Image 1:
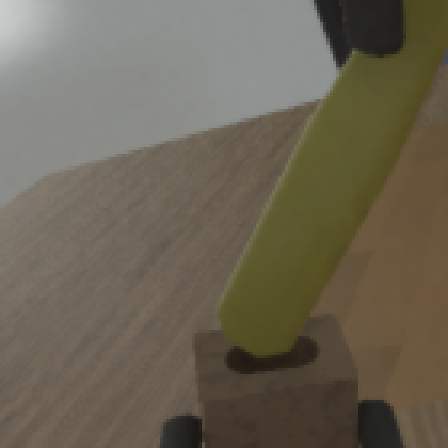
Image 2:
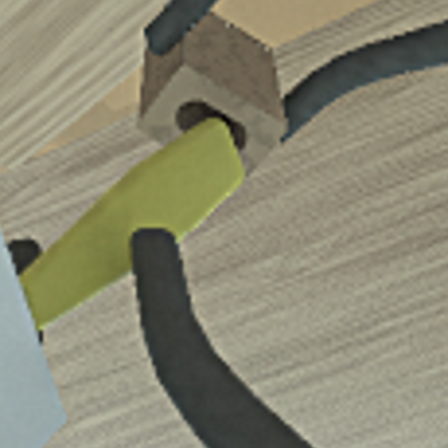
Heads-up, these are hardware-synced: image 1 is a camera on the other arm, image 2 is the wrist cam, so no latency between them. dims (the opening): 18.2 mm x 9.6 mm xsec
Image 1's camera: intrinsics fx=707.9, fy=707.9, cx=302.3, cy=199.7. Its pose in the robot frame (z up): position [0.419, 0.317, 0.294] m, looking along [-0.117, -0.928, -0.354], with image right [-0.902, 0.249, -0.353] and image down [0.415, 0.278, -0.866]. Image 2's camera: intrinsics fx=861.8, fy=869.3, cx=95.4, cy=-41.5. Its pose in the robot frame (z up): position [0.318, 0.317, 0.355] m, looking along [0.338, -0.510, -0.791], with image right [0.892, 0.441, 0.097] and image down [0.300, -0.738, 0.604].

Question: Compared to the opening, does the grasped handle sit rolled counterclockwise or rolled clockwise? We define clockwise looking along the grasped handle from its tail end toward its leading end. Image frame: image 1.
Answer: Clockwise
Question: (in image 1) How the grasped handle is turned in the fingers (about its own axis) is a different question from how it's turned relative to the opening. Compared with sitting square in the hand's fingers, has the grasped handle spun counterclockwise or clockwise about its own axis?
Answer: Counterclockwise
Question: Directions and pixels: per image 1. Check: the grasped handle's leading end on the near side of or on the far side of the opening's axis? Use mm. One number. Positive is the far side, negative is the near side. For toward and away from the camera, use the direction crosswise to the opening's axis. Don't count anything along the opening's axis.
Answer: +1
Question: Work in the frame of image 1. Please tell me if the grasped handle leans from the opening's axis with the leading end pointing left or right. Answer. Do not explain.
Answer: Left
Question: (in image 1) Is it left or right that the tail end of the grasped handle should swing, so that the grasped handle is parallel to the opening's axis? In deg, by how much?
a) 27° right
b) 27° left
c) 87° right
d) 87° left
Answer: b
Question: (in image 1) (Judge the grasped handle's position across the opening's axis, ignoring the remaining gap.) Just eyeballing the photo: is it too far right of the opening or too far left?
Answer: It's too far left.
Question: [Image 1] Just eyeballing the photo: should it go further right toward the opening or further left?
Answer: It should go further right.
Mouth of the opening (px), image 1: (272, 354)
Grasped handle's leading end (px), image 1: (245, 342)
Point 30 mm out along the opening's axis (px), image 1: (264, 215)
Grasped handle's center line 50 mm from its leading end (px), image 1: (368, 113)
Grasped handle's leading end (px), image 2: (226, 148)
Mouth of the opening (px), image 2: (211, 128)
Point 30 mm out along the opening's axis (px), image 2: (214, 210)
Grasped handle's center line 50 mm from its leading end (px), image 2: (139, 217)
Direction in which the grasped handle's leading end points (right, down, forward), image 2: [0.45, -0.05, 0.89]
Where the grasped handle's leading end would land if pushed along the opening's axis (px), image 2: (225, 141)
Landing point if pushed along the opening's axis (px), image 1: (246, 354)
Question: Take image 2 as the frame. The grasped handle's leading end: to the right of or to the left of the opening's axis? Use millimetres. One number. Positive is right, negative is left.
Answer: +3
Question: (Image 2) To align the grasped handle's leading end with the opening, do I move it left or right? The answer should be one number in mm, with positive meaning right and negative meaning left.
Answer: -3
